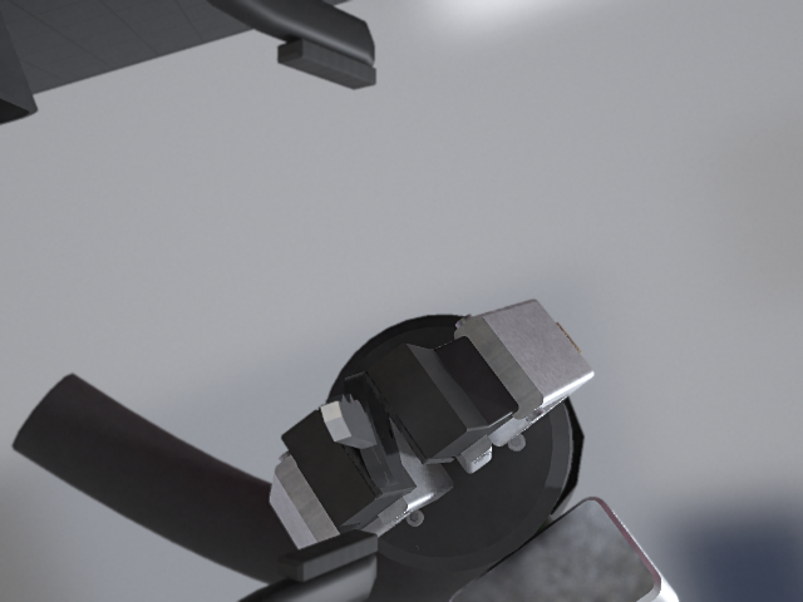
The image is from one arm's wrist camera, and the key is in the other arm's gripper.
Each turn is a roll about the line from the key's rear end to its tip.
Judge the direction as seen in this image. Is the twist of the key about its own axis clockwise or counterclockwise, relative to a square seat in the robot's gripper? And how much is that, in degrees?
Clockwise, 18°
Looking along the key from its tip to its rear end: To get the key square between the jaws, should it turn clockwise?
No
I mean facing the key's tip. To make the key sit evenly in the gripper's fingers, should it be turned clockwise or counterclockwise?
Counterclockwise
